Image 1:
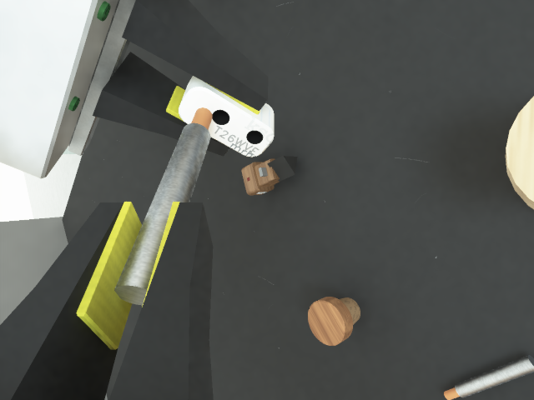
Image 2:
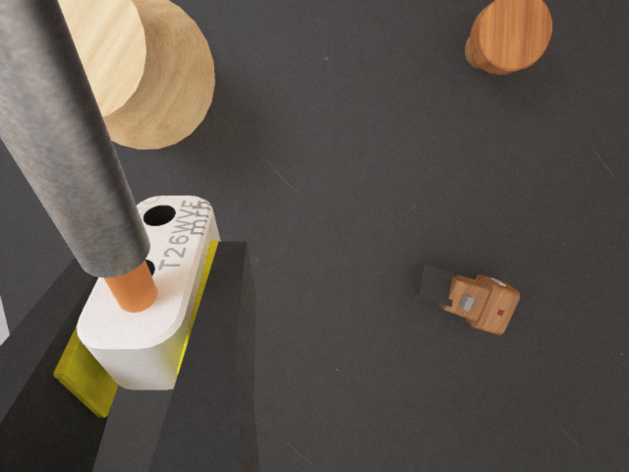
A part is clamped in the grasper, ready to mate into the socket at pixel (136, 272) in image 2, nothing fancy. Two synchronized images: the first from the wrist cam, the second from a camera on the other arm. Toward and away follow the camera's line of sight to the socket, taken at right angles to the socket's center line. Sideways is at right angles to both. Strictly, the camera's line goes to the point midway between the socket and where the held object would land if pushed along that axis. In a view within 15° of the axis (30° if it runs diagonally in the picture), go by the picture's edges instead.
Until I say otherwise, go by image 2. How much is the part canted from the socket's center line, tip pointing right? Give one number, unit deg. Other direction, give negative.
-1

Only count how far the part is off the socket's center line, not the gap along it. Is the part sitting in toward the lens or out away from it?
in

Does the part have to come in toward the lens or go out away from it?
out

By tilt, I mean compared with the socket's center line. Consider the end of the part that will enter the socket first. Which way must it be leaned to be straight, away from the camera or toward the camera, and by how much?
Toward the camera, 4°

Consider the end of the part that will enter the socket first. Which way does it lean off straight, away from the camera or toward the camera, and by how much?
Away from the camera, 4°
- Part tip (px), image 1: (204, 114)
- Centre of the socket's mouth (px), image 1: (220, 117)
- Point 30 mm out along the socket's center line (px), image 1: (209, 171)
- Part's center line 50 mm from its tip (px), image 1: (163, 222)
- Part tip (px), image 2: (138, 297)
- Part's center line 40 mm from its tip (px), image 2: (18, 54)
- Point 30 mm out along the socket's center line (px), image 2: (56, 117)
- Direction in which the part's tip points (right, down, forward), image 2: [-0.06, 0.67, 0.74]
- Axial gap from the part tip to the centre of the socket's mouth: 0 mm
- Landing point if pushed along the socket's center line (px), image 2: (139, 298)
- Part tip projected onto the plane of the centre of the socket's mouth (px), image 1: (204, 114)
